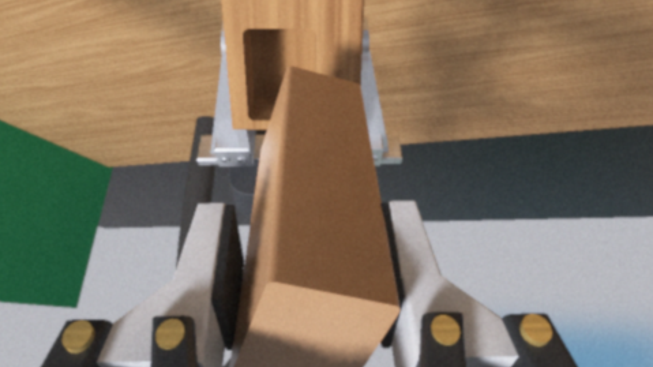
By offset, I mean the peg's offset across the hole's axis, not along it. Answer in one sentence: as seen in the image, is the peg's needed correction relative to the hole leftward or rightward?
Its needed correction is leftward.

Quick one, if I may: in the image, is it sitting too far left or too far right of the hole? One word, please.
right

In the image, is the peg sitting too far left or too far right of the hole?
Right

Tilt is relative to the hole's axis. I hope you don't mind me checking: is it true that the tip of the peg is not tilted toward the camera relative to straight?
No

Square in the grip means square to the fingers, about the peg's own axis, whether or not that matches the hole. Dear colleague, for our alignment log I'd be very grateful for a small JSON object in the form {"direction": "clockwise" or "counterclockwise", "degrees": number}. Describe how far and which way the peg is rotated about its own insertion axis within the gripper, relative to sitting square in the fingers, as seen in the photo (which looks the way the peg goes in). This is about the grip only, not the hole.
{"direction": "clockwise", "degrees": 17}

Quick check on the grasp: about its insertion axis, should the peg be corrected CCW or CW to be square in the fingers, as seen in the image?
CCW

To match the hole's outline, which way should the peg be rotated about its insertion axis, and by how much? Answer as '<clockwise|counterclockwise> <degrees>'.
counterclockwise 17

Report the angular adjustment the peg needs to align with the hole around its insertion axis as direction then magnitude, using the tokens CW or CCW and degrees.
CCW 17

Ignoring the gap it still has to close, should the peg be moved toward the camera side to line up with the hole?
Yes
